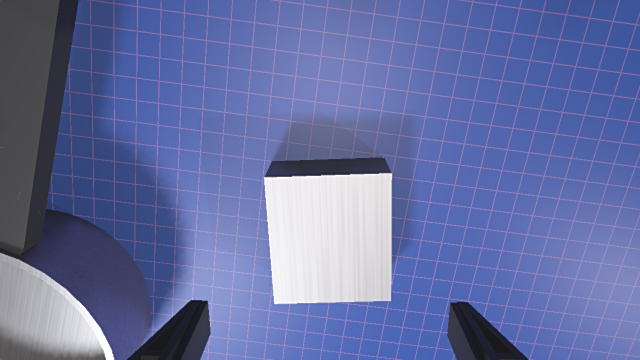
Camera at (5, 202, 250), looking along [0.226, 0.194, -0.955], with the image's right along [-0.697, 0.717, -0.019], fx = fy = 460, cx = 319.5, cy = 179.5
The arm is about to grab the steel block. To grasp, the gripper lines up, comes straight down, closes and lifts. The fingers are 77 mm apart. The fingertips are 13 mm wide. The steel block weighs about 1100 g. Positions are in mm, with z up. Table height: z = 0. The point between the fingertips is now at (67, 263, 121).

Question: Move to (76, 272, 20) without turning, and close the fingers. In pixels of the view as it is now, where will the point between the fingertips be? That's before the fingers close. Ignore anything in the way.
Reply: (329, 229)

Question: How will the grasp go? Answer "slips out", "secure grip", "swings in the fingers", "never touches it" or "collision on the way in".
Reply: secure grip
